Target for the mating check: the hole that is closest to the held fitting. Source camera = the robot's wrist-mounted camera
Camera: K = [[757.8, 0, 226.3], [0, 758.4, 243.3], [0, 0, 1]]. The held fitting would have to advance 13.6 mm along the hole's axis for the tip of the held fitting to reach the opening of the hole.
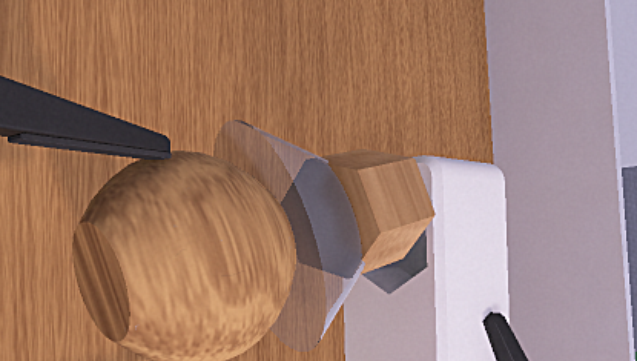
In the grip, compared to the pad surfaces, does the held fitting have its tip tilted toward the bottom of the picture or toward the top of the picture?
Up
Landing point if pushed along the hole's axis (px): [423, 204]
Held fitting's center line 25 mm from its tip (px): [317, 221]

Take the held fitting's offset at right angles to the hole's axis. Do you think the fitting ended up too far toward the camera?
Yes

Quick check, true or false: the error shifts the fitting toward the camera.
True

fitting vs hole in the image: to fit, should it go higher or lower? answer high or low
low
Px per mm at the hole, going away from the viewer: 3.2

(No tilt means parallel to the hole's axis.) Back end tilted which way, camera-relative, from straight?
Toward the camera.
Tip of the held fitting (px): [386, 202]
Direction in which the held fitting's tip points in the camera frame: [0.71, -0.19, 0.68]

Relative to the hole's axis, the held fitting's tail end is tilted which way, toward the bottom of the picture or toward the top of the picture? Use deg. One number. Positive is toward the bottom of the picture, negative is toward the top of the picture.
11

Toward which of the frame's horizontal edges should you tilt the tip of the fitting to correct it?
Toward the bottom edge

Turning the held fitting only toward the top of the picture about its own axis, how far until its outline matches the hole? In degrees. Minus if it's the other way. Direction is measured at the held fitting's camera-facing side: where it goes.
-13

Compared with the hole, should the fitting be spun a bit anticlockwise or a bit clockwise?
clockwise
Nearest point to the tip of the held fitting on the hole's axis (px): [351, 240]
